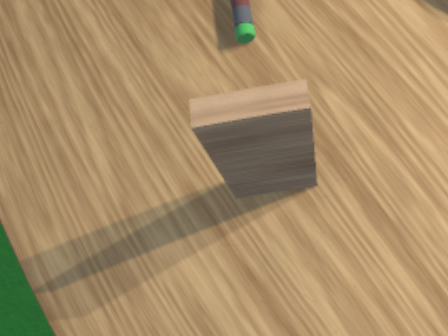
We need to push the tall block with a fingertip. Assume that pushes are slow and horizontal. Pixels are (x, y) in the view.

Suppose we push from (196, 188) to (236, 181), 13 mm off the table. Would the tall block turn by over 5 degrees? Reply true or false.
false
